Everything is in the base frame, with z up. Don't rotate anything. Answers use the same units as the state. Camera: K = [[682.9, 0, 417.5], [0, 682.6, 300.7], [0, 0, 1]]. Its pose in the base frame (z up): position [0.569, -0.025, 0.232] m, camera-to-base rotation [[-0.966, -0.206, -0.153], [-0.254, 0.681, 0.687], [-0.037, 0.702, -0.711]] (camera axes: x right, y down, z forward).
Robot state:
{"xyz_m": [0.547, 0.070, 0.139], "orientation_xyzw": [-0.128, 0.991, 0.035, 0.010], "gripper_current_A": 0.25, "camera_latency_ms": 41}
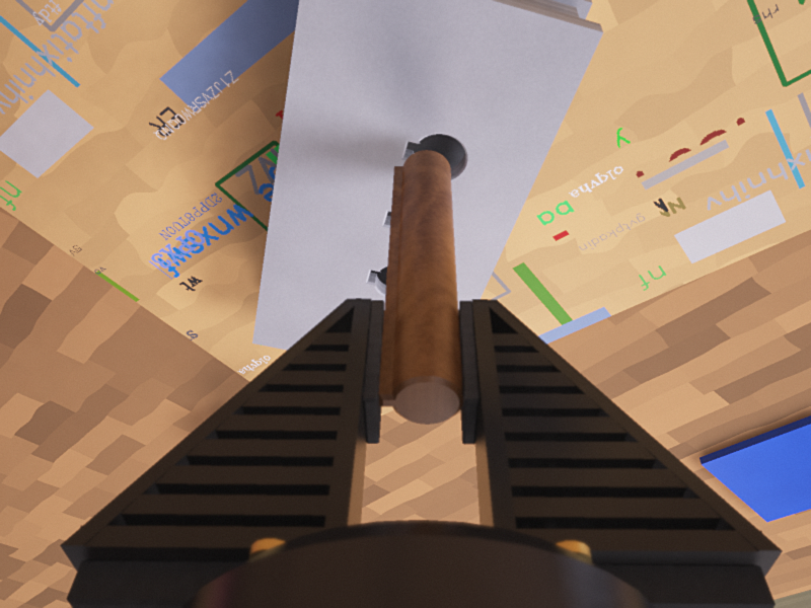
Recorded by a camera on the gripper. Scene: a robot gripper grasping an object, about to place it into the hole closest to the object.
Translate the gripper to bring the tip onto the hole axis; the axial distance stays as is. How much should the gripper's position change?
[-0.003, 0.000, 0.000]

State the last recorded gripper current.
0.25 A
